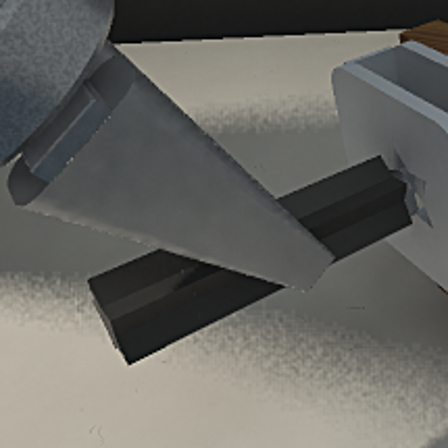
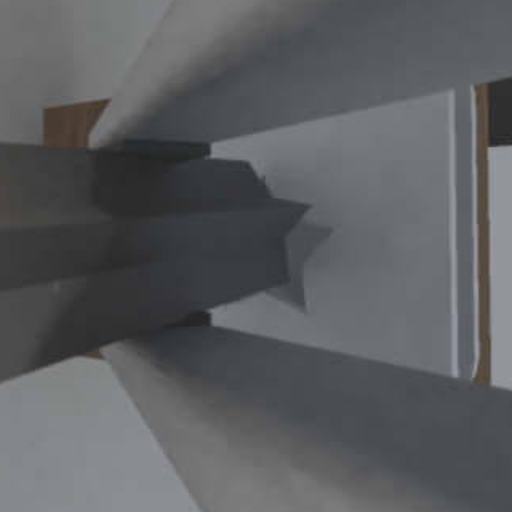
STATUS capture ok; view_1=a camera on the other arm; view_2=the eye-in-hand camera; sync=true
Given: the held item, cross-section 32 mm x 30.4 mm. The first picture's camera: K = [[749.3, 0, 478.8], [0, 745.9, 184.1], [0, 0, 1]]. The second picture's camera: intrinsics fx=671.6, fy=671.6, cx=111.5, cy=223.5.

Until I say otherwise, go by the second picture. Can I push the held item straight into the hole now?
No. Swing the held item's rear end 3 degrees up in the image and 2 degrees away from the camera, pivoting on its tip. Shift the held item 6.2 mm down in the image and 1.3 mm towards the camera. Then slide it straight in.
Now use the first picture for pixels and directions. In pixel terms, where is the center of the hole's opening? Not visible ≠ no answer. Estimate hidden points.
(407, 190)
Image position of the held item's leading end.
(391, 191)
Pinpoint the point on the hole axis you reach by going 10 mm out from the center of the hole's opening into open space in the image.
(387, 199)
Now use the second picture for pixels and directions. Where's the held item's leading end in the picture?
(250, 227)
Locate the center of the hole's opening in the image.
(264, 250)
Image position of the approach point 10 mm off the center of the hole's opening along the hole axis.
(247, 252)
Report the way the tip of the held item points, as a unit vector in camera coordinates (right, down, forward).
[0.56, -0.05, 0.83]
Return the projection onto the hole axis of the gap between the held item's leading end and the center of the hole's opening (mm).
4.4 mm
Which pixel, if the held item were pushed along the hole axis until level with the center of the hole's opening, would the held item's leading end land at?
(258, 226)
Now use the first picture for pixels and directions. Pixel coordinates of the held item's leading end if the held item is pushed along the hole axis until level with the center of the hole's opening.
(400, 187)
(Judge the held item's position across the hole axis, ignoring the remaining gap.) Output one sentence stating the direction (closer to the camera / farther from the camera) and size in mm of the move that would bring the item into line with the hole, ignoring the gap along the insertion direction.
Move it 5.9 mm closer to the camera.
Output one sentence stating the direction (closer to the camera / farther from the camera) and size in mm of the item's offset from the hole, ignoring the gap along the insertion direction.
The item is 5.9 mm farther from the camera.
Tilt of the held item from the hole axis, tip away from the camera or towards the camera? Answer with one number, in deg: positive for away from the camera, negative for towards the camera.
3
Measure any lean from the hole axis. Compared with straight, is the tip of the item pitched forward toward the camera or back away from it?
The tip is pitched back away from the camera.
